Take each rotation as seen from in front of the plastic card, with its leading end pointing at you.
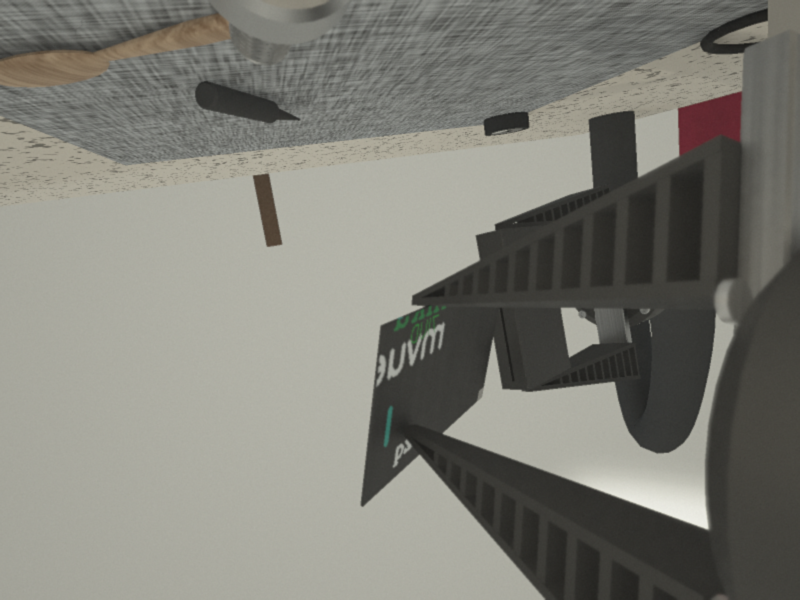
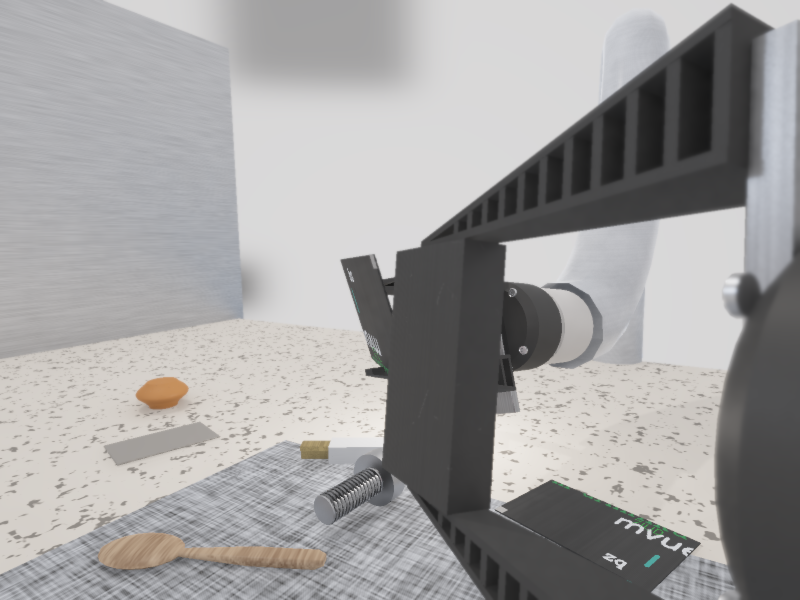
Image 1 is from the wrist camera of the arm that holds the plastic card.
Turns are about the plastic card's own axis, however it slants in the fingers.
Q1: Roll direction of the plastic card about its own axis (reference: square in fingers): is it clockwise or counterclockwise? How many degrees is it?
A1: counterclockwise, 13°
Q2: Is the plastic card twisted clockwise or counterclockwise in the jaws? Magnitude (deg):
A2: counterclockwise, 13°
